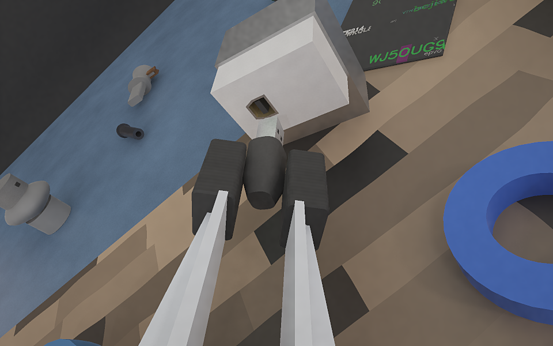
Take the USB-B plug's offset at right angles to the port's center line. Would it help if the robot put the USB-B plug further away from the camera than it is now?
Yes
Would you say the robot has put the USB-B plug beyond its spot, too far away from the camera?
No
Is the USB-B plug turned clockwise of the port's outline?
Yes.
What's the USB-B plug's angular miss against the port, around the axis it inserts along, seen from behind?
14 degrees clockwise
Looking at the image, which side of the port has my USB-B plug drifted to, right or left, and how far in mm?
Right, 4.4 mm
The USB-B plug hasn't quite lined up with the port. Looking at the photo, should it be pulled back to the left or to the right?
It should be pulled back to the left.
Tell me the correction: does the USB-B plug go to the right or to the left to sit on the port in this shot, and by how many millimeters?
To the left, 4.4 millimeters
